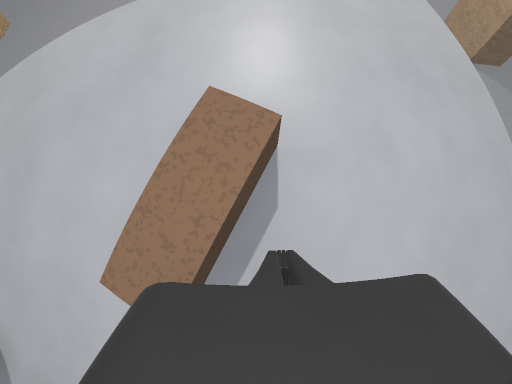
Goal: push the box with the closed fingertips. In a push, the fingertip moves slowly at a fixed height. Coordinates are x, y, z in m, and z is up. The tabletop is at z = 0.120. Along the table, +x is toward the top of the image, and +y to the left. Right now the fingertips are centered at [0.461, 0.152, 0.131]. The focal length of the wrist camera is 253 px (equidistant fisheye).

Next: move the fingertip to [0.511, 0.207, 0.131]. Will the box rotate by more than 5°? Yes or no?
Yes

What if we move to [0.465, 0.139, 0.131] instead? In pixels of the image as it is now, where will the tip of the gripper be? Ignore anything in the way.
[304, 250]

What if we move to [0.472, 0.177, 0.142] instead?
[231, 237]

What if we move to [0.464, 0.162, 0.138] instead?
[262, 253]

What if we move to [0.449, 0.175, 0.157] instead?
[233, 290]

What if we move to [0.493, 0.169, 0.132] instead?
[249, 200]

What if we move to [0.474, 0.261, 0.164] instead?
[68, 223]
